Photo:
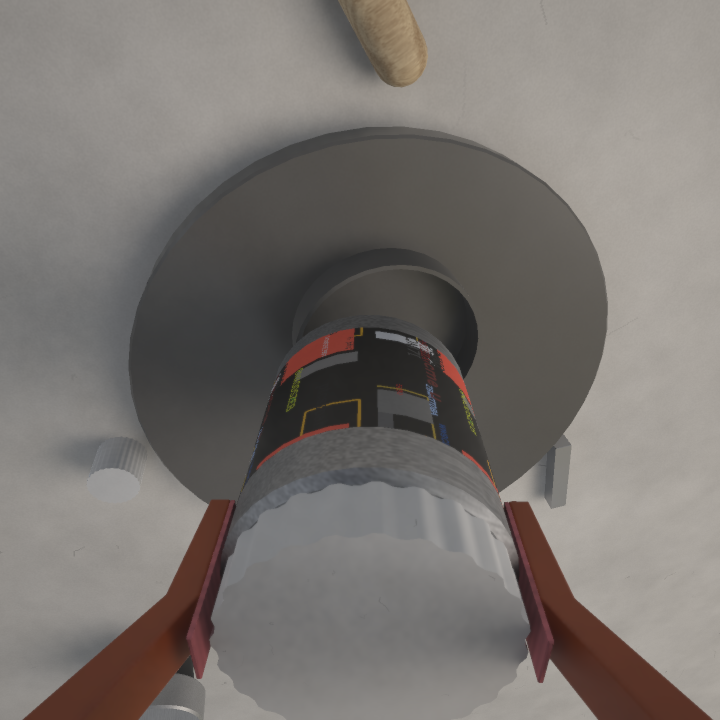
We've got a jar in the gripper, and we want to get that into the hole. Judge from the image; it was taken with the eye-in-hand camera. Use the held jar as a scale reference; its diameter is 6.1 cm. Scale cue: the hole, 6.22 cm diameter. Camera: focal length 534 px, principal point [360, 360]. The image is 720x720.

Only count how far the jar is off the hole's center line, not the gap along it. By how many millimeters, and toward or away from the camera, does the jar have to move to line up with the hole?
3.3 mm toward the camera.
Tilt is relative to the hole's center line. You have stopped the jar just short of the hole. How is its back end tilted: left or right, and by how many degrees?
Left, 8.2°
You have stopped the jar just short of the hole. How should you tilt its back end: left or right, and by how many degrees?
Right, 8.2°
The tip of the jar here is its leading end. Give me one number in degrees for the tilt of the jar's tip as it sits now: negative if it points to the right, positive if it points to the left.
-8.2°
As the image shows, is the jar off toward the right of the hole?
No
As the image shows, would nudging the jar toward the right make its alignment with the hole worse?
No
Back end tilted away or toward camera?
toward
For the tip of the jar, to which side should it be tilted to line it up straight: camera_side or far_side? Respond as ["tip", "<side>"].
["tip", "camera_side"]
